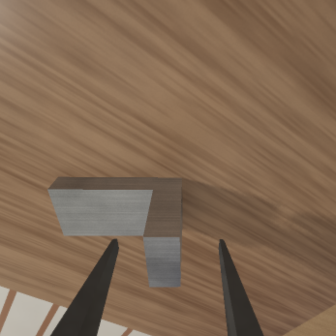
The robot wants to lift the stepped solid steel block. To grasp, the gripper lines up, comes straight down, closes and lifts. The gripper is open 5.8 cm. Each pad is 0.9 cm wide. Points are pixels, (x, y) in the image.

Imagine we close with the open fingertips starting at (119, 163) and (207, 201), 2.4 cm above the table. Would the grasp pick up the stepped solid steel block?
No.
